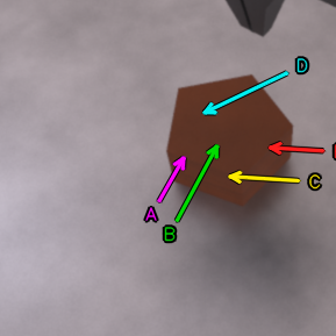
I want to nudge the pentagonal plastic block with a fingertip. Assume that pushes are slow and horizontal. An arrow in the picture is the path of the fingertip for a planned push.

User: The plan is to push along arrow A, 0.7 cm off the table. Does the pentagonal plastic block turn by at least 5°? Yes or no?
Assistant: Yes
